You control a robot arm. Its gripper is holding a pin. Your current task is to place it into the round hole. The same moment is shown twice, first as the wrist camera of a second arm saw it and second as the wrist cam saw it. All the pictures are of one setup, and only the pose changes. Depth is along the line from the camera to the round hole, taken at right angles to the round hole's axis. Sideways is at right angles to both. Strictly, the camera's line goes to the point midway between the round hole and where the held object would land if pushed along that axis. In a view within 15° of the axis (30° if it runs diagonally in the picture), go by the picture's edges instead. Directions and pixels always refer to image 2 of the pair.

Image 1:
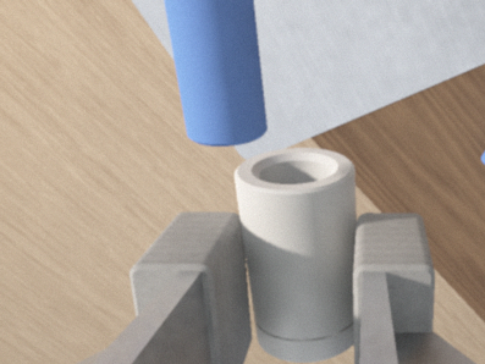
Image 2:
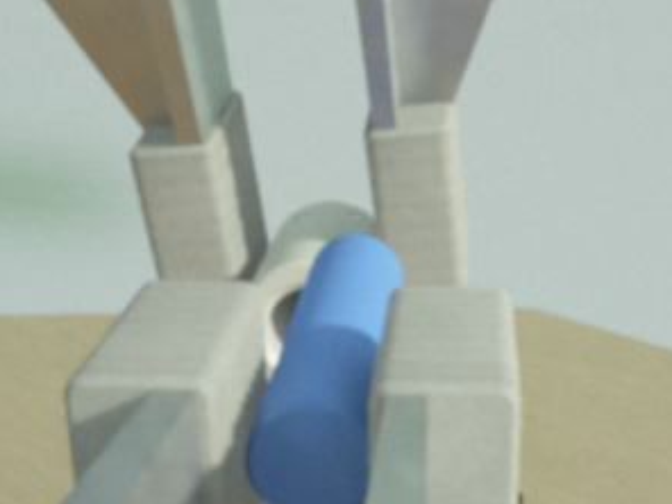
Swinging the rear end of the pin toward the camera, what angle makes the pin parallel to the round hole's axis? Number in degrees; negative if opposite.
0

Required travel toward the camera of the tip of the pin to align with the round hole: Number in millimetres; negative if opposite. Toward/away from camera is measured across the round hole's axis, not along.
-9.6
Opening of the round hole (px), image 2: (310, 333)

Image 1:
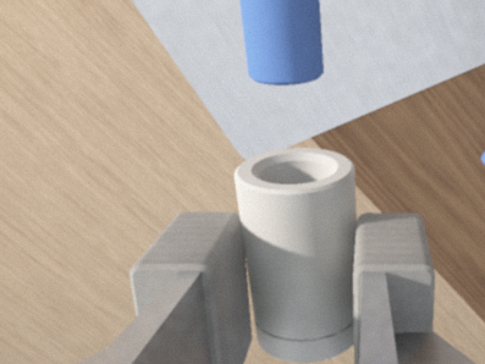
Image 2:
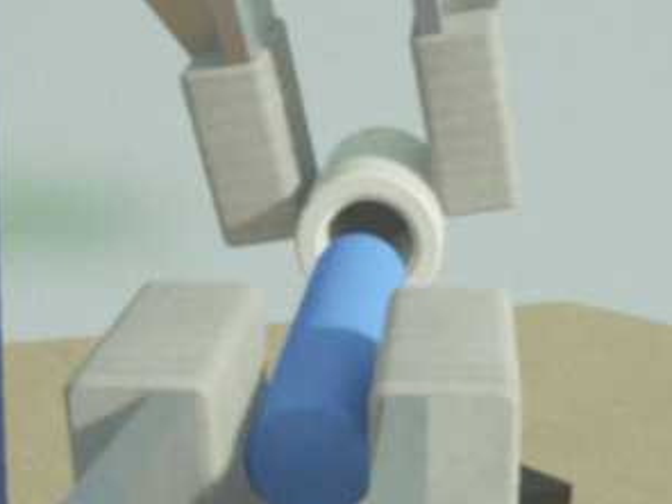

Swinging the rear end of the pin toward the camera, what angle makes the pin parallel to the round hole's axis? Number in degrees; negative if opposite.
0

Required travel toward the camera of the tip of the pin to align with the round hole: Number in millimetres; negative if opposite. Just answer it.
0.0
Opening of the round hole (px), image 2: (368, 245)

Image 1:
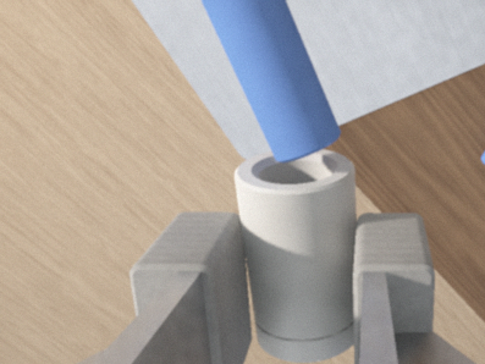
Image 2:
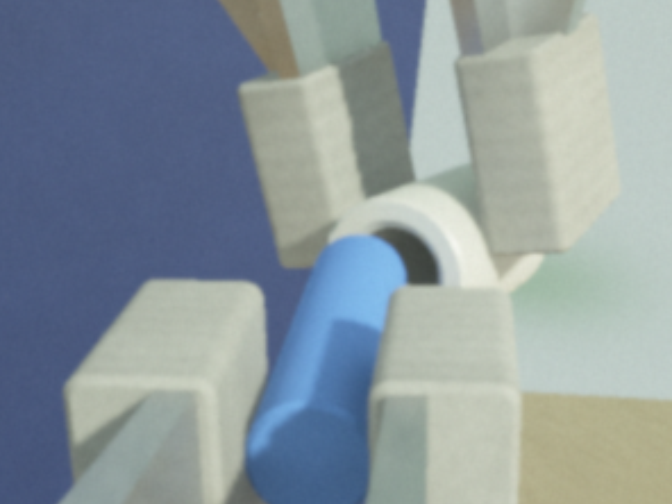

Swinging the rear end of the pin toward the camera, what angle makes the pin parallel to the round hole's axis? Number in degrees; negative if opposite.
-17

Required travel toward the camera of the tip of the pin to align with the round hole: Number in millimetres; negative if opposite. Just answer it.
1.9
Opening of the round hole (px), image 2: (391, 276)

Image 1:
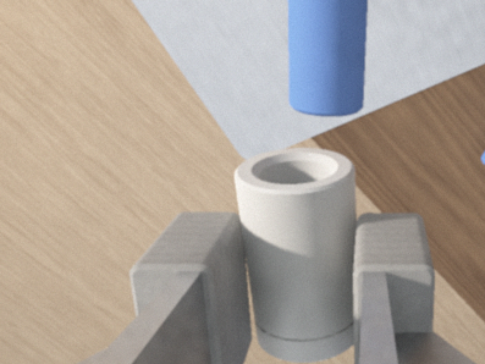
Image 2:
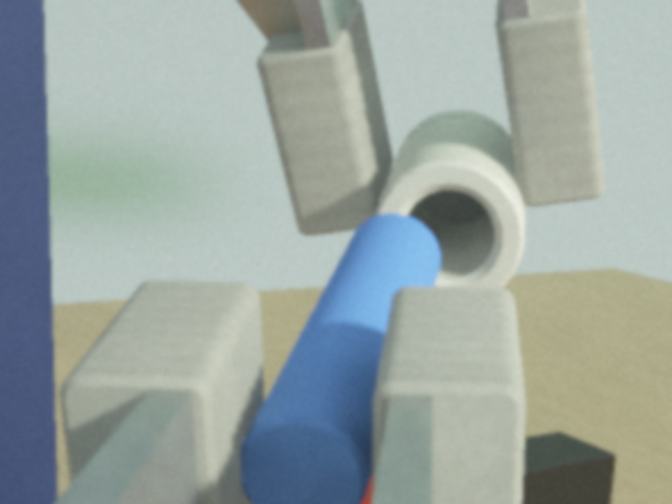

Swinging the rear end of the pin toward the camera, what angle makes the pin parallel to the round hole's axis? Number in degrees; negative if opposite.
4
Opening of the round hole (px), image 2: (448, 237)

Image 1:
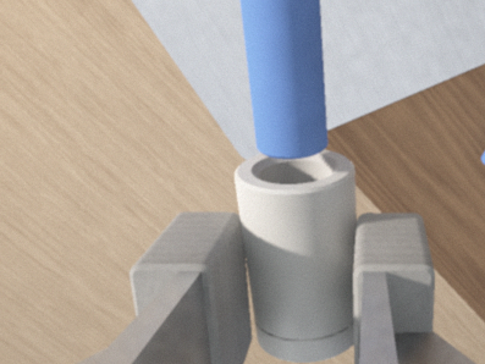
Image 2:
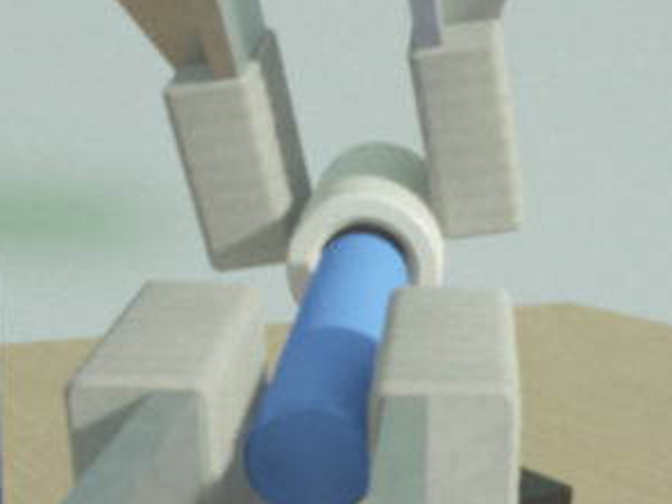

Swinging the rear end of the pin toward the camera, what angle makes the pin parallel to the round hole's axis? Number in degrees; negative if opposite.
0

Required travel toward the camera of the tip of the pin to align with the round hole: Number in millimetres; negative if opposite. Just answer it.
-0.1
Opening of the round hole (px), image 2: (363, 271)

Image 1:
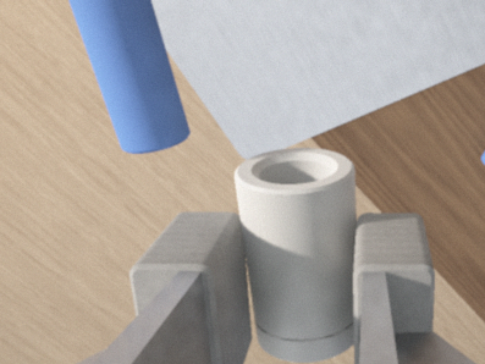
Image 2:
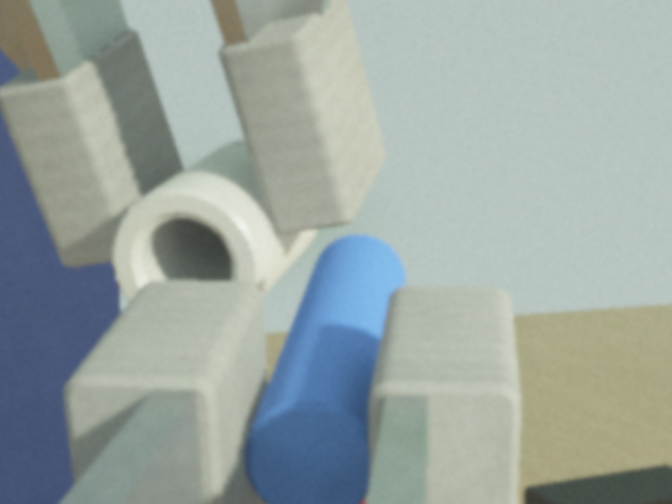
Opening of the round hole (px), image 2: (184, 266)
